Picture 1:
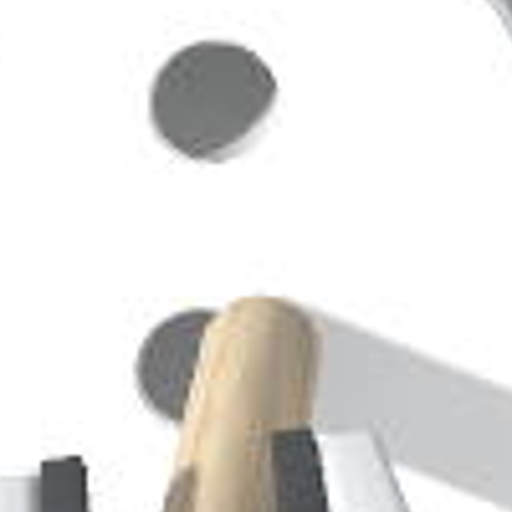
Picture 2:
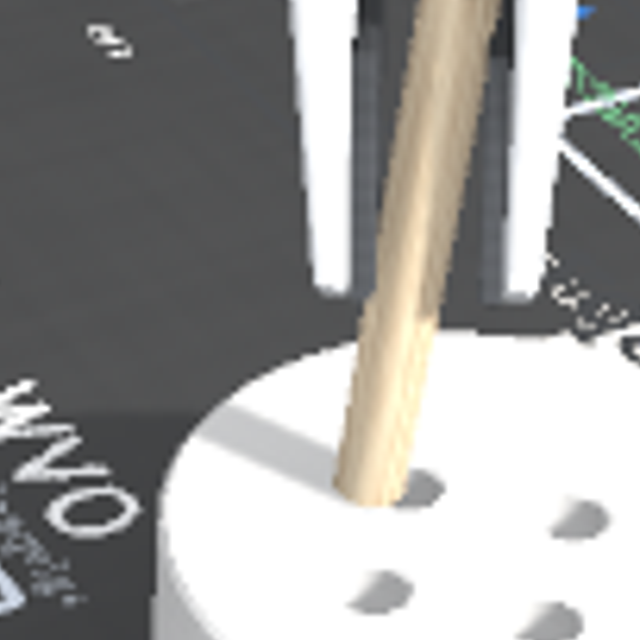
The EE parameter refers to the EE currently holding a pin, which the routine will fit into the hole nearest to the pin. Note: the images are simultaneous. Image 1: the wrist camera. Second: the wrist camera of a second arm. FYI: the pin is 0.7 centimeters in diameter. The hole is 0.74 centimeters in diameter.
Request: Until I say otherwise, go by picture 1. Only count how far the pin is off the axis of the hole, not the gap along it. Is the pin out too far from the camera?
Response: No
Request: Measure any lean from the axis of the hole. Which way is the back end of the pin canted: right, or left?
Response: It's canted left.
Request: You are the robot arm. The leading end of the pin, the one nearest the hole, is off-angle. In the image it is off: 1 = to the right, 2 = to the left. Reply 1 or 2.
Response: 1
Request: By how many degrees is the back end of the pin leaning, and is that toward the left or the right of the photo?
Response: 4°, toward the left.
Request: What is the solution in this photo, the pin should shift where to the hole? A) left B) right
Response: A
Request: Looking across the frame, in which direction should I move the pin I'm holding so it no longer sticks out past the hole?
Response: To the left.
